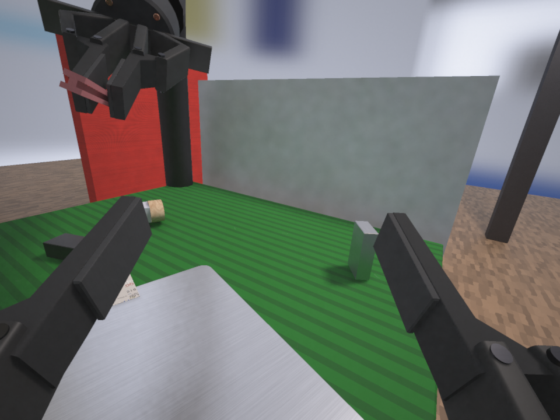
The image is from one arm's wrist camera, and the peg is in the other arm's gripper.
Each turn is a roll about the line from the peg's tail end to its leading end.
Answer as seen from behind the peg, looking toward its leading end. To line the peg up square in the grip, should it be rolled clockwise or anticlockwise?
clockwise

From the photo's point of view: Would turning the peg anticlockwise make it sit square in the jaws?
yes
